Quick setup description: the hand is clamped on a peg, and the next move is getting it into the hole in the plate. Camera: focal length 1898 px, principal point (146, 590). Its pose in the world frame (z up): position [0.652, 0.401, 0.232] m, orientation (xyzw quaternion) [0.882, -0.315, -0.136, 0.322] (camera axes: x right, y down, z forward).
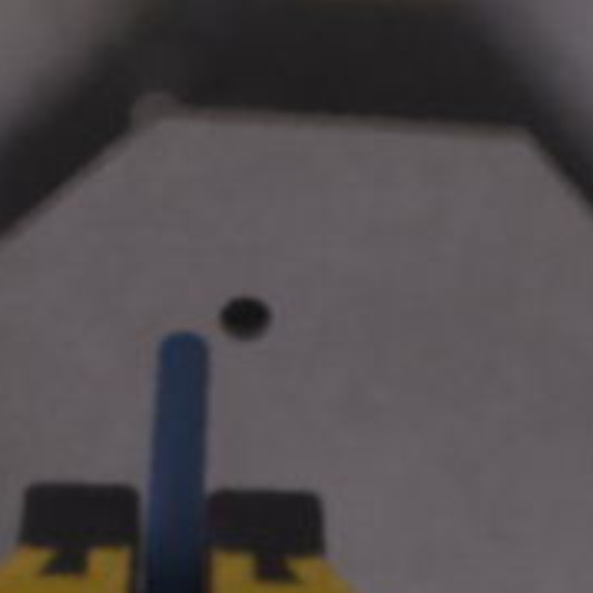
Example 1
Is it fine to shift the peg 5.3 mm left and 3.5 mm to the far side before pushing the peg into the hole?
No. That move goes the wrong way. Move the peg 5.3 mm right and 3.5 mm to the far side. Then slide it straight in.
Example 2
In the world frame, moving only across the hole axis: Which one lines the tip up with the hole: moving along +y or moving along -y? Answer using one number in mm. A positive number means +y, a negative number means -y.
-6.1
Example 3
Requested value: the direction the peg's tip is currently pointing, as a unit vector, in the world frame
[0.03, 0.02, -1.00]
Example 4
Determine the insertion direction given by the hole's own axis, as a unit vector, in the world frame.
[0.00, 0.00, -1.00]
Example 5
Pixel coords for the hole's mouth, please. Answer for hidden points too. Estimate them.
(245, 319)
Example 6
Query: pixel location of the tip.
(184, 352)
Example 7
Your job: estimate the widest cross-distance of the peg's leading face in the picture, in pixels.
53 px
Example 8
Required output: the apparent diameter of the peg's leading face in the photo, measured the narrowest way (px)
43 px
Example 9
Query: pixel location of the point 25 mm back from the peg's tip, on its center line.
(173, 548)
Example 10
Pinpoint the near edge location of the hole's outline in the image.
(245, 296)
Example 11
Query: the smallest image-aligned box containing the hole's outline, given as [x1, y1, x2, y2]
[218, 296, 271, 341]
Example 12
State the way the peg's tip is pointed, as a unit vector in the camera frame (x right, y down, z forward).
[0.05, -0.68, 0.73]
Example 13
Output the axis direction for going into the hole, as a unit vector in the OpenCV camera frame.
[0.04, -0.65, 0.76]
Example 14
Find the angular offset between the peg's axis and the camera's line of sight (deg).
35.8°
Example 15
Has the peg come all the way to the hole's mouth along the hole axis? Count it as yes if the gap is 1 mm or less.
no
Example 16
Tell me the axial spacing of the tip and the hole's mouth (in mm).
10.8 mm
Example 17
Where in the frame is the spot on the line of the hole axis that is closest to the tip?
(245, 387)
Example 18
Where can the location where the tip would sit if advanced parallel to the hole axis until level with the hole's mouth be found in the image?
(187, 285)
